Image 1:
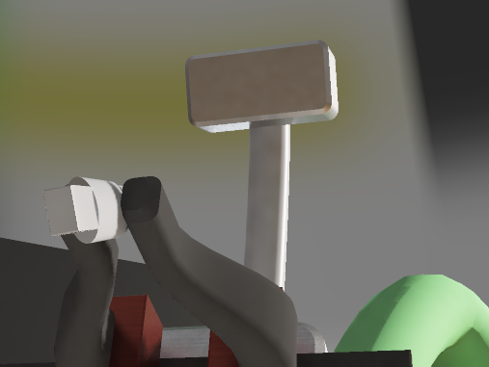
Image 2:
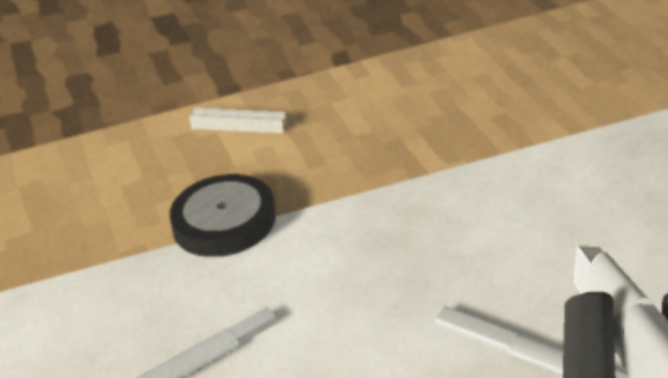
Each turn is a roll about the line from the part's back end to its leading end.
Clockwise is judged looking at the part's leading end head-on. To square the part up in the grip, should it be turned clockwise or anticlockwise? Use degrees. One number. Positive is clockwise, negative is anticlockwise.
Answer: 6
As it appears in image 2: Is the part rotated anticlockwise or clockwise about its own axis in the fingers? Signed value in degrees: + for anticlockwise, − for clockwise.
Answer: -6
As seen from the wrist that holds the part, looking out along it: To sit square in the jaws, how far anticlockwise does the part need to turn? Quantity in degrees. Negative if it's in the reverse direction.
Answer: 6
